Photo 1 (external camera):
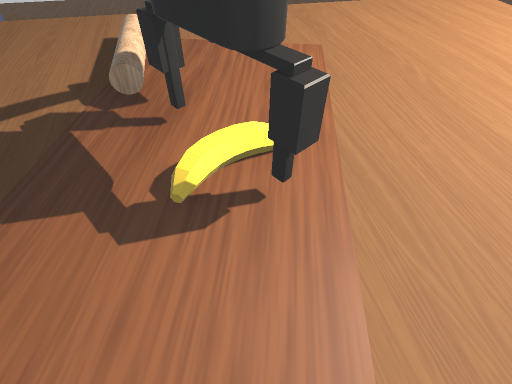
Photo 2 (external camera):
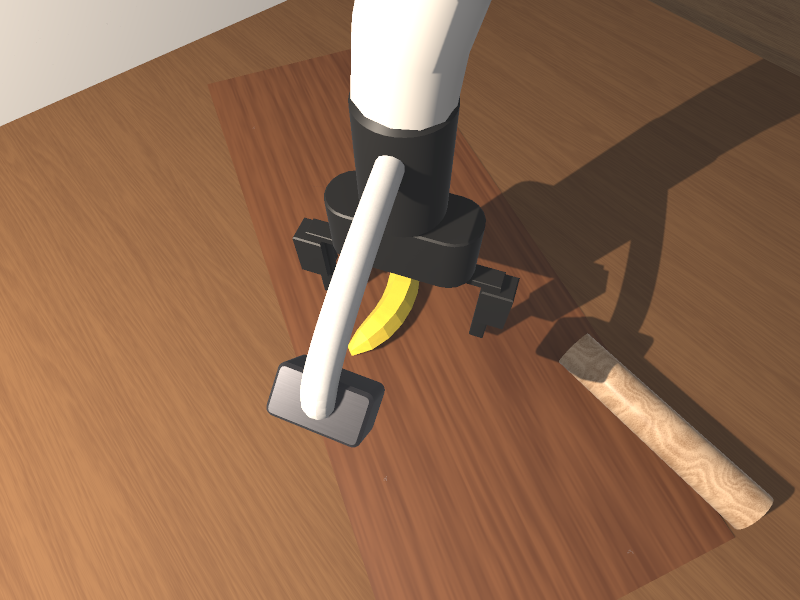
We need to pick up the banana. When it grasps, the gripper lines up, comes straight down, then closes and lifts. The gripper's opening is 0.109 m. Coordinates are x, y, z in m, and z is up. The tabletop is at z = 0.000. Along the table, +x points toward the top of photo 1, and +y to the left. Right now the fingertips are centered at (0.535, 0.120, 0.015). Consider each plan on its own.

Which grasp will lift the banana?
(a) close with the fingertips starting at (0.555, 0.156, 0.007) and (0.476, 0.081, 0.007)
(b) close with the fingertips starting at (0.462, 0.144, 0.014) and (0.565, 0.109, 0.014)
(a)

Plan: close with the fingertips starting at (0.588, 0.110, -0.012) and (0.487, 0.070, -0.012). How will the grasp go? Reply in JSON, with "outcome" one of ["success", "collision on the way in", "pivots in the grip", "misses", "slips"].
{"outcome": "collision on the way in"}

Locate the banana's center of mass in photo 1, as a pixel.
(226, 150)

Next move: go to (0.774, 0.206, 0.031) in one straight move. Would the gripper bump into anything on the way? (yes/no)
yes

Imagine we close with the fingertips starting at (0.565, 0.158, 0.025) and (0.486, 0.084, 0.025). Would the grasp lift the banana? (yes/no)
no

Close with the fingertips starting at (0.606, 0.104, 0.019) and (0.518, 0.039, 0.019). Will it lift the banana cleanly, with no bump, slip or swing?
No.

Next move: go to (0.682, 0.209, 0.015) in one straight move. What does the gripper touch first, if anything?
The banana

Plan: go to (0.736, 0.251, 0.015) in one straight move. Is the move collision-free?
No
